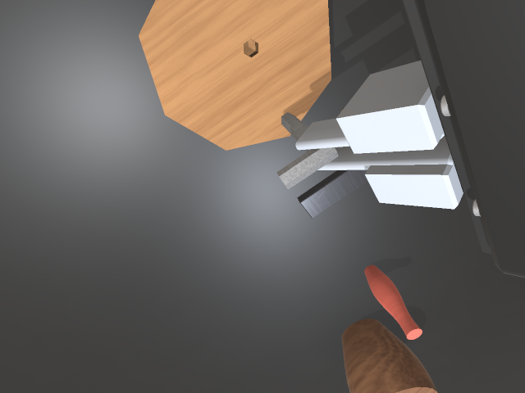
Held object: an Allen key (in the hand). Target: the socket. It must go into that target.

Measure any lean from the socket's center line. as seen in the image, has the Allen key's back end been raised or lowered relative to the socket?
it's been raised.

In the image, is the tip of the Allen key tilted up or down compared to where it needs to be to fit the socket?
down

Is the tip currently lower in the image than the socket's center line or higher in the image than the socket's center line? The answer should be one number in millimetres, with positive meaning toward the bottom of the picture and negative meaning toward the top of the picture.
35.0

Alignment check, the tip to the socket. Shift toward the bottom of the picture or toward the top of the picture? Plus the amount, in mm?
up, 35.0 mm

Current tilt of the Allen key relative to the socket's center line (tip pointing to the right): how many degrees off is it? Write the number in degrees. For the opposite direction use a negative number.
-0.5
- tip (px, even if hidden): x=287, y=119
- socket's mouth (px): x=251, y=48
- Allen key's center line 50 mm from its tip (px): x=319, y=149
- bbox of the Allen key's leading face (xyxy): [282, 113, 293, 125]
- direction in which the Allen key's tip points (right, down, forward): [-0.17, -0.45, 0.88]

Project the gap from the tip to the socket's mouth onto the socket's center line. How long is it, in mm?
Can't tell exactly when looking along the axis: probably 0 to 13 mm. A look from the side would settle it.
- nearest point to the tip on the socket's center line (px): x=252, y=49
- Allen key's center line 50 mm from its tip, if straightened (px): x=317, y=153
